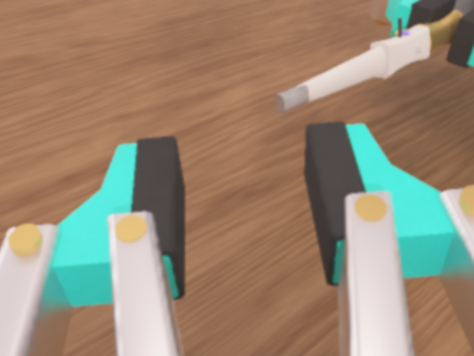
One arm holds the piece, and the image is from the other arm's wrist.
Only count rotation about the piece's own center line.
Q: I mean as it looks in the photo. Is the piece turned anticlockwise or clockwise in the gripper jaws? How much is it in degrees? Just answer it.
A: 18° anticlockwise

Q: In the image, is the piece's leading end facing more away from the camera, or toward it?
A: Toward
